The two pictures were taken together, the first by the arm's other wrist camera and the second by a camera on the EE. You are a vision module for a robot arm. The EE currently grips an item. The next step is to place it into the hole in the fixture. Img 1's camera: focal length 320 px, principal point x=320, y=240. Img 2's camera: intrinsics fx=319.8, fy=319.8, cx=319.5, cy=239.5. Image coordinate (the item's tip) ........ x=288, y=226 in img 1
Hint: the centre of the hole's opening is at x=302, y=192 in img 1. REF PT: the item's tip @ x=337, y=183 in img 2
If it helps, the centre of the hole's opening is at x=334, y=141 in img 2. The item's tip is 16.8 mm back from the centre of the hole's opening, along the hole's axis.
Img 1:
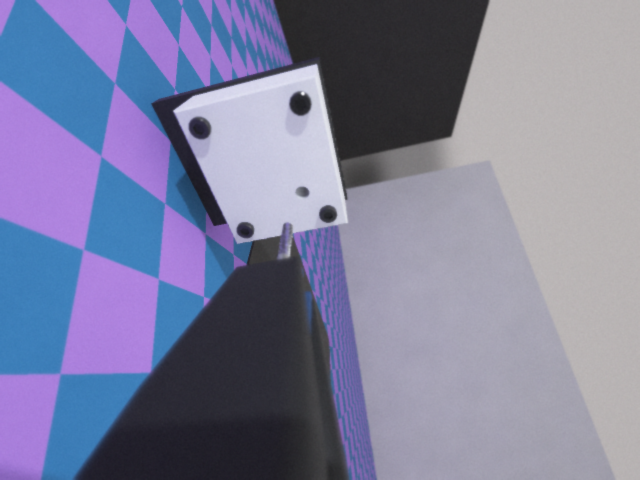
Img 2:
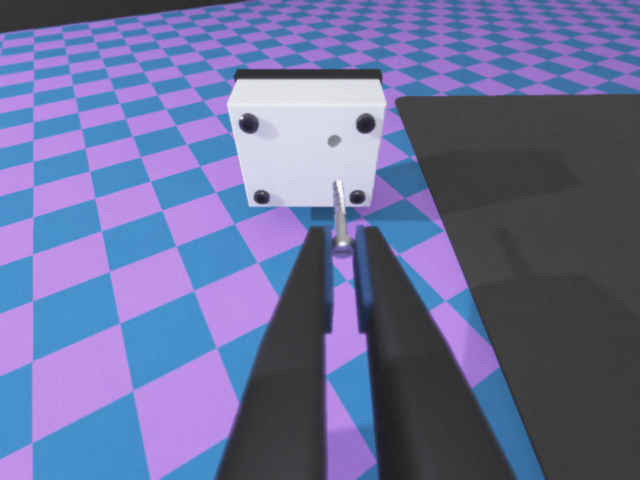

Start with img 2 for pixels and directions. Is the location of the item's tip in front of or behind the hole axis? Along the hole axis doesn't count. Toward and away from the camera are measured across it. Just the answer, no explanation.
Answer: Behind
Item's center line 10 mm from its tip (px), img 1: x=284, y=249
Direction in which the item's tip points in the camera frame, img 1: [0.01, -0.61, 0.79]
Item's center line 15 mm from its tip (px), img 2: x=340, y=221
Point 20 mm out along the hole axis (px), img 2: x=336, y=181
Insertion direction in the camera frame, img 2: [0.00, -0.74, 0.67]
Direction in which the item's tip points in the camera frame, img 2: [-0.01, -0.75, 0.66]
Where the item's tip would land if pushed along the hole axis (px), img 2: x=335, y=150
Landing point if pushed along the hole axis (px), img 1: x=292, y=196
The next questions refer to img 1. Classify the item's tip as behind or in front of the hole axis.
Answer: Behind
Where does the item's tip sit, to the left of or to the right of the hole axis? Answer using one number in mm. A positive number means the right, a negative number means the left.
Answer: -2.9
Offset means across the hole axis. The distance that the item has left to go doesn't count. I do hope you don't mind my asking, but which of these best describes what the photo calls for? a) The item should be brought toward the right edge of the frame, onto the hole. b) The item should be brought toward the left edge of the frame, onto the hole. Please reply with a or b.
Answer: a
